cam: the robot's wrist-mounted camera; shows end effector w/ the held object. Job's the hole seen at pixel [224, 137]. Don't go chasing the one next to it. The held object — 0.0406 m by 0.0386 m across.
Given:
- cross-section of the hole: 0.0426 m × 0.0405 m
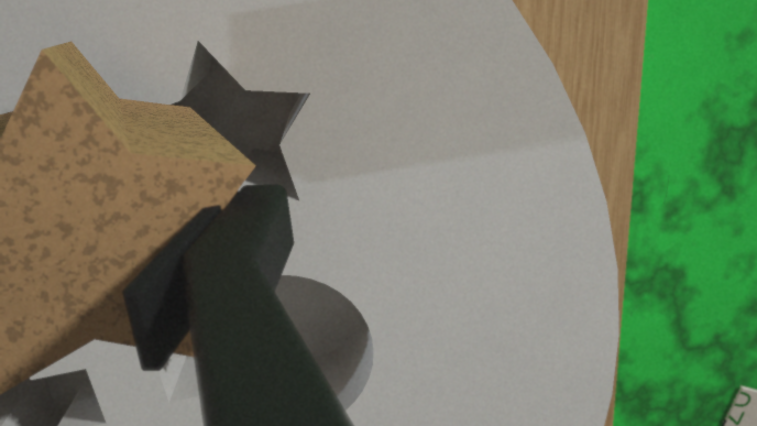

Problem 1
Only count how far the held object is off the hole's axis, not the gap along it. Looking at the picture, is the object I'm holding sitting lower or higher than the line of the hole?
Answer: higher
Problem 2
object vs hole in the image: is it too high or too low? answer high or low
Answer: high
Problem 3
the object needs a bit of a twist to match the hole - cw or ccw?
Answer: ccw
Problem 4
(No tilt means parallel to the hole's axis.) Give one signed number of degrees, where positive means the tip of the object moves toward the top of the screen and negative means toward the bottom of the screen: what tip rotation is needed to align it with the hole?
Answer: 5
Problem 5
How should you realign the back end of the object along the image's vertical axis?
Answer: Tilt it down
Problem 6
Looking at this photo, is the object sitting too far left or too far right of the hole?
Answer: It's sitting too far left.
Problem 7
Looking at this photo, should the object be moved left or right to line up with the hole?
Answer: It should be moved right.
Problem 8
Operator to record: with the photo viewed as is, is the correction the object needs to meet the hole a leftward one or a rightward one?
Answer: Rightward
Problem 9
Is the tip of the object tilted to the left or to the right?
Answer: The tip is tilted to the left.
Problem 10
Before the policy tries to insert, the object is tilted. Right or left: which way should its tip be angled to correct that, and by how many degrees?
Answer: Right, 15 degrees
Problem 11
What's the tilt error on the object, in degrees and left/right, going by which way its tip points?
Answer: 15° left
